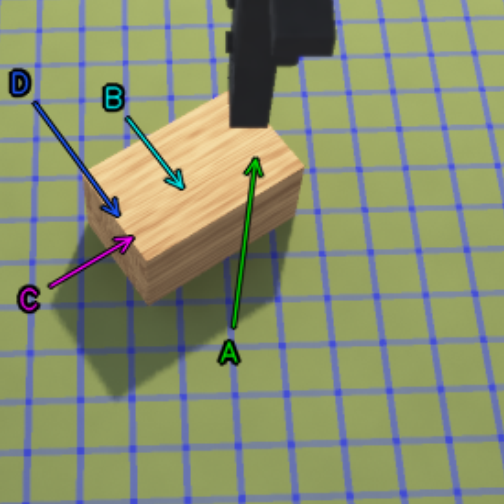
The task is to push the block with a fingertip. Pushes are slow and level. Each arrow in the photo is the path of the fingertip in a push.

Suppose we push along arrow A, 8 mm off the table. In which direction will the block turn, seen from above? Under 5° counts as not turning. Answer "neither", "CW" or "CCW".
CCW
